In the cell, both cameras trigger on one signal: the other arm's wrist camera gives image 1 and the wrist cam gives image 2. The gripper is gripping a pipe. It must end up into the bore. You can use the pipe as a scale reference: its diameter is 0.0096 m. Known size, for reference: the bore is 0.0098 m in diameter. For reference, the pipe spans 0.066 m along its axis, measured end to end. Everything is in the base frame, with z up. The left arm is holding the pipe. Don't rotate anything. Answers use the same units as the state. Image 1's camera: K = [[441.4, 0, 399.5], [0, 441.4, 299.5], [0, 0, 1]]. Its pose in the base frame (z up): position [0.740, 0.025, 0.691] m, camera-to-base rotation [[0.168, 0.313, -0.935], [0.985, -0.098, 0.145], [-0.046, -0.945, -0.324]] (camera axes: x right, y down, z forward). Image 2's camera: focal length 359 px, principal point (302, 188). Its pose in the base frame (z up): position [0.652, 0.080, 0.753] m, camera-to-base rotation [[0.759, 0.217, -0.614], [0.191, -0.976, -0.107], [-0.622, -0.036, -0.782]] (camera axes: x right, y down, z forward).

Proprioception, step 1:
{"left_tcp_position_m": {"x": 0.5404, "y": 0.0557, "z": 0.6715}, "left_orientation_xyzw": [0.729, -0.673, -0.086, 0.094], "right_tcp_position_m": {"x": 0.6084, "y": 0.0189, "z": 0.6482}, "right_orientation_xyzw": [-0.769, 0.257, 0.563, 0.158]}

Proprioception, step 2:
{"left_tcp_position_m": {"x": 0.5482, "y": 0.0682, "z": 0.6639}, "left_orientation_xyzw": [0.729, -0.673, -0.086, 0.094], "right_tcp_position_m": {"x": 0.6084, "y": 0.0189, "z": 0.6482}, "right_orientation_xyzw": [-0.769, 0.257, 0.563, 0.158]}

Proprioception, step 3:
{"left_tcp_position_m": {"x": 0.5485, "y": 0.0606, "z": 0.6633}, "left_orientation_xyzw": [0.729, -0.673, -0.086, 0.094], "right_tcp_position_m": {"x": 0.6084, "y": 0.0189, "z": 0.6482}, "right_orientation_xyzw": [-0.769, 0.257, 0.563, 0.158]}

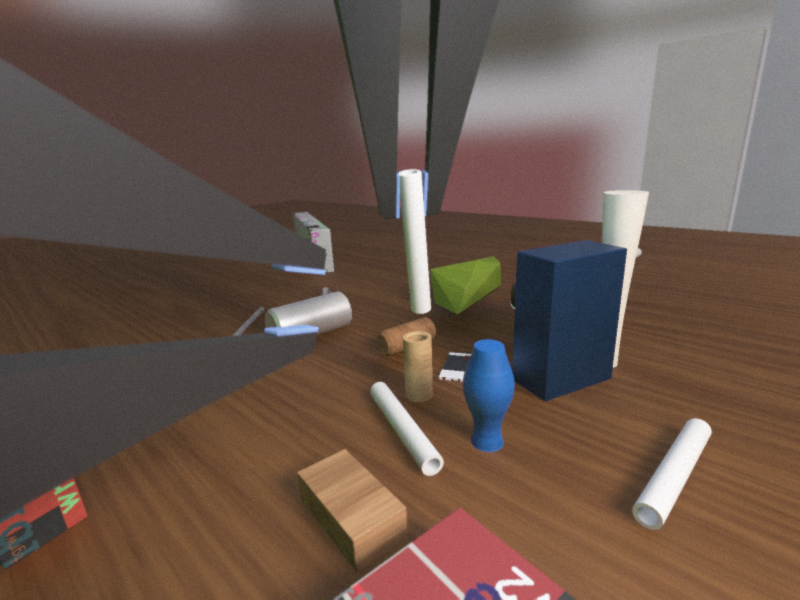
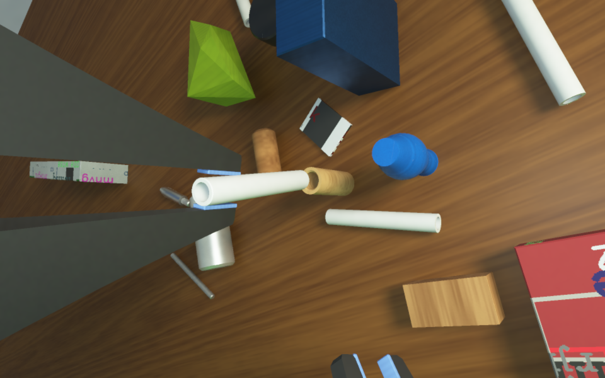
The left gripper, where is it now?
{"x": 0.5485, "y": 0.0606, "z": 0.6633}
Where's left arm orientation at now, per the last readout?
[0.729, -0.673, -0.086, 0.094]
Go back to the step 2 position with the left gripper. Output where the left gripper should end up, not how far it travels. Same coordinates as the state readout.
{"x": 0.5482, "y": 0.0682, "z": 0.6639}
